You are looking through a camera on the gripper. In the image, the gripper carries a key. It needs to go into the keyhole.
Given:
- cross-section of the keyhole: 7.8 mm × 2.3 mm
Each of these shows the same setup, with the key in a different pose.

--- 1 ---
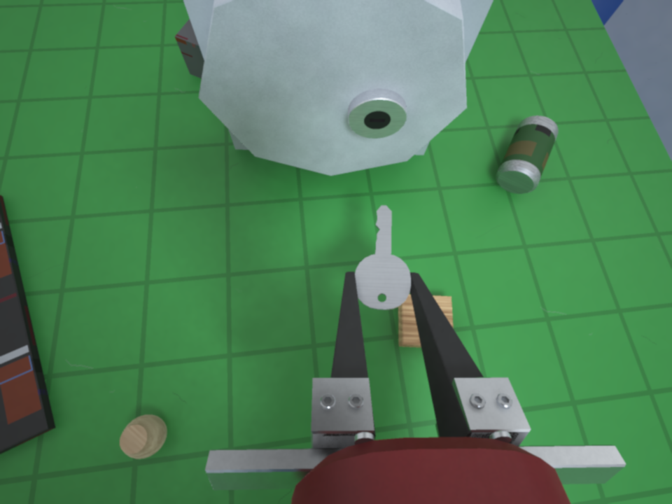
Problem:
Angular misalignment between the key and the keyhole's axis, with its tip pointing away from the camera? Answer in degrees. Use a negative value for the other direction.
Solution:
-5
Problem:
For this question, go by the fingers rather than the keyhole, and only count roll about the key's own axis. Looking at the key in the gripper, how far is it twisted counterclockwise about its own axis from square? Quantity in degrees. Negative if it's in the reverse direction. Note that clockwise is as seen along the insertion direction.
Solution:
9
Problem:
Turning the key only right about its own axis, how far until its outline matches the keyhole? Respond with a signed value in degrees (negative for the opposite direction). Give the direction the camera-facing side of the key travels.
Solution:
9
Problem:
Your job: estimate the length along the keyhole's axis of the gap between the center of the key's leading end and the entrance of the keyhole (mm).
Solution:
44.5 mm

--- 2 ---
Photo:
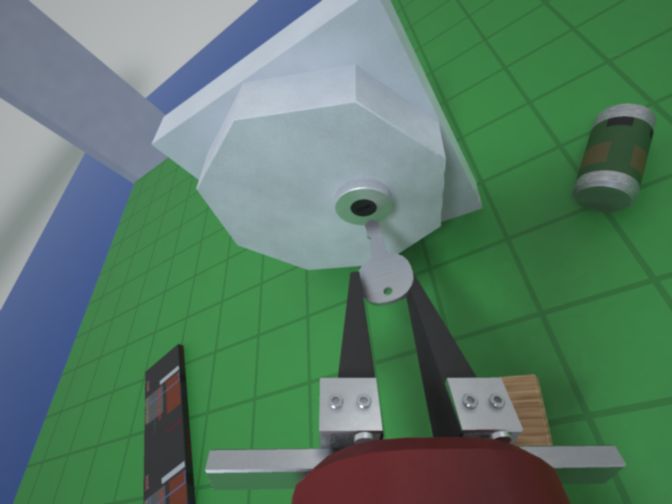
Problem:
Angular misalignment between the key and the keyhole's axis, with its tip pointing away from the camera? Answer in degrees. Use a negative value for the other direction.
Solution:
6
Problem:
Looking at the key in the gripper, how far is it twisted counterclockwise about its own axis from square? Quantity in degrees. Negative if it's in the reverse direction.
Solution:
22
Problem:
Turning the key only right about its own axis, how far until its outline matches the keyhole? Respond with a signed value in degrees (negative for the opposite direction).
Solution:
-14
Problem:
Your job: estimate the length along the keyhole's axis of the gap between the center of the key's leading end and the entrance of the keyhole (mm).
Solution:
3.7 mm

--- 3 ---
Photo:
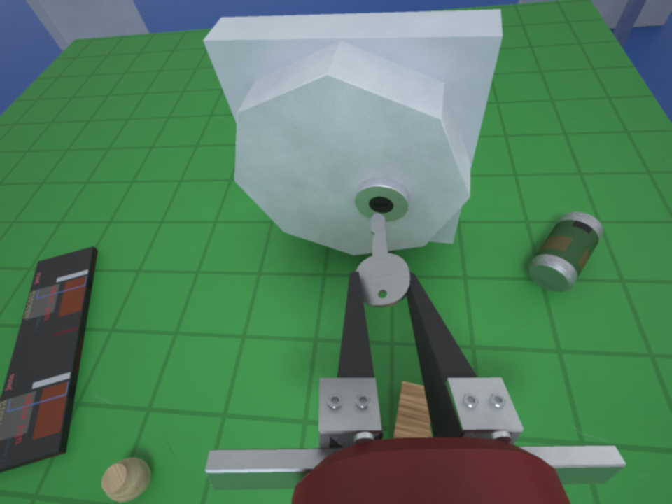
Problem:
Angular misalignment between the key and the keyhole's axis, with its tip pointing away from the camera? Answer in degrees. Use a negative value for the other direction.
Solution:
-2
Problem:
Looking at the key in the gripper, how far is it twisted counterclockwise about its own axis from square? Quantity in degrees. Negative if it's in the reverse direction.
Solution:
22
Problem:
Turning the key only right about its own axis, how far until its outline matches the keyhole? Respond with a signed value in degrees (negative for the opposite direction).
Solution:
12
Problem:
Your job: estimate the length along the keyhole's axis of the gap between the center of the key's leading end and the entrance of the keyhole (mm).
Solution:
13.2 mm

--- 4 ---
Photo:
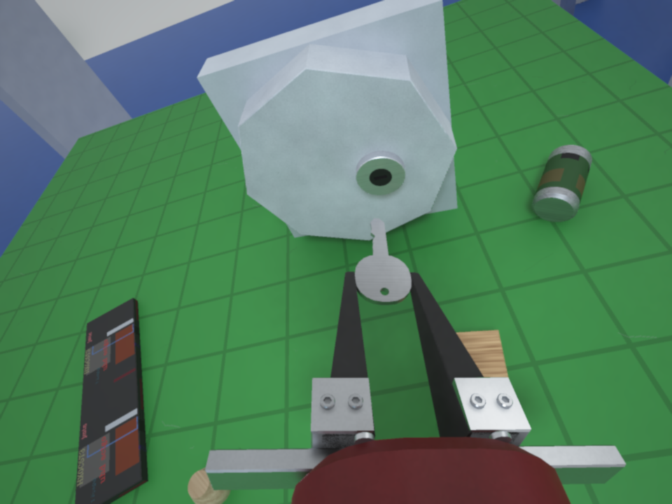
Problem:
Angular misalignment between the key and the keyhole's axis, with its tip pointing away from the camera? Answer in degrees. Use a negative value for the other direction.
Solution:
0
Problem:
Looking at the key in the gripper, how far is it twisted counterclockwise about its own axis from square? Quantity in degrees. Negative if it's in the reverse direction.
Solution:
0
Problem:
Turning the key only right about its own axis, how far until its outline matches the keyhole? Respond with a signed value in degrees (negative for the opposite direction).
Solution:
-20
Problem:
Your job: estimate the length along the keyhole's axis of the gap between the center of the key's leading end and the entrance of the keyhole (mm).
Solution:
40.4 mm

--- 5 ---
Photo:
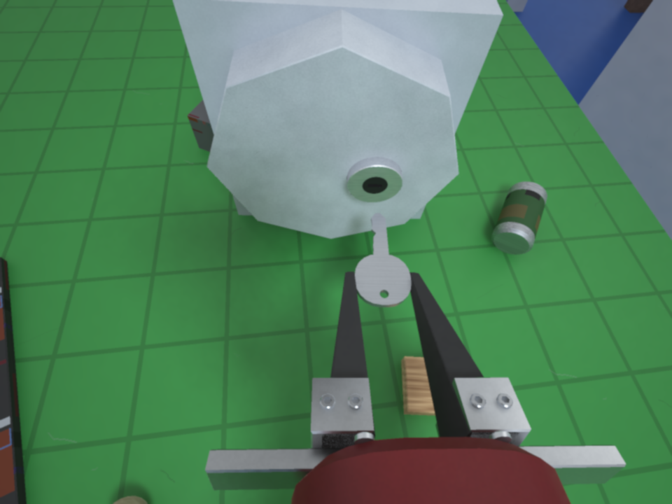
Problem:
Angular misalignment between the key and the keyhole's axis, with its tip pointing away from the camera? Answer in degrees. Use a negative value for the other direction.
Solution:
0
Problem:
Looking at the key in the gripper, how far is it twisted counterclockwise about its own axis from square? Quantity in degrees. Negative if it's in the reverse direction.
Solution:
0
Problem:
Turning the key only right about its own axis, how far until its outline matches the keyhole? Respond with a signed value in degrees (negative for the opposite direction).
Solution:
0
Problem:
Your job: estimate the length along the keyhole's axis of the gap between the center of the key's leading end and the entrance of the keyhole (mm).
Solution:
19.1 mm

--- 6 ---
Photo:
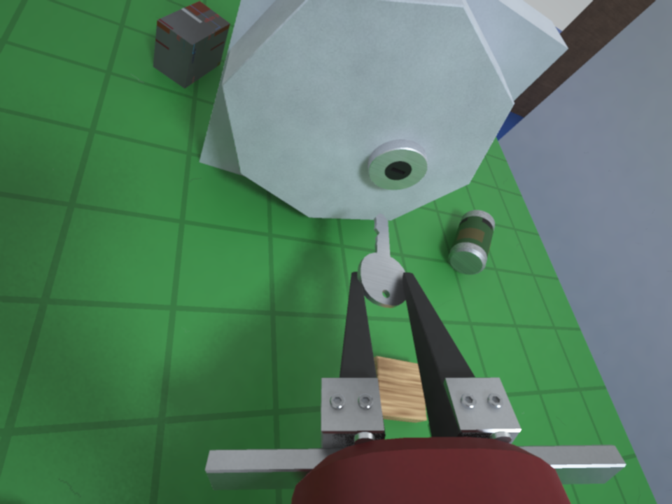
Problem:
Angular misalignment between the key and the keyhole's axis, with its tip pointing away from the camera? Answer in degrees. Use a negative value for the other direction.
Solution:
1
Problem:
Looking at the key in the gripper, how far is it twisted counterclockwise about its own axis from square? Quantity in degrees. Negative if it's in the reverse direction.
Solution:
-24
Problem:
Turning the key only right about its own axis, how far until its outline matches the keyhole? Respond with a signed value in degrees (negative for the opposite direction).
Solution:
0
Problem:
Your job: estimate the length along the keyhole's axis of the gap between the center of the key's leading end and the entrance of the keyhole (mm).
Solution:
16.8 mm

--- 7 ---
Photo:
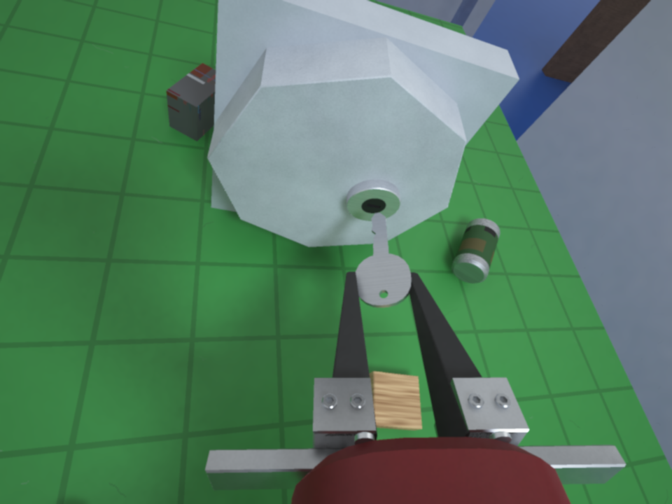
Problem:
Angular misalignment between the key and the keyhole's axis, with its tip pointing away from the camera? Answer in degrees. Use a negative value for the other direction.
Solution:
0
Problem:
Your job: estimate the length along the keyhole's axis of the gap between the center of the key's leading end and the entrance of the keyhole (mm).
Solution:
13.4 mm

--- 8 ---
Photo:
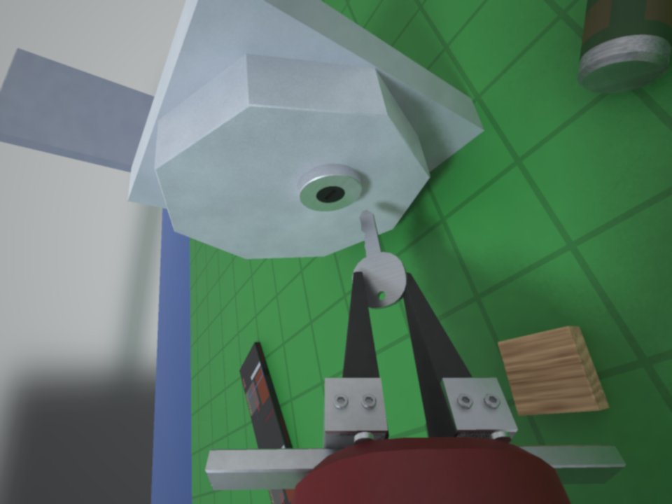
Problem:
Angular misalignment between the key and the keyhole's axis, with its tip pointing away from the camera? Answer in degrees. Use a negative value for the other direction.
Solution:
0
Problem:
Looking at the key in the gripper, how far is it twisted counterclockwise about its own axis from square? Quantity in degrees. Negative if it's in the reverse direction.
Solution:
29
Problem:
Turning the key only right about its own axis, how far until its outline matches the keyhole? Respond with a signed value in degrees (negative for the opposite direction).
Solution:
-28
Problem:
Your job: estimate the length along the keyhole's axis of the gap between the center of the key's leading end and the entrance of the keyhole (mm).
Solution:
3.0 mm
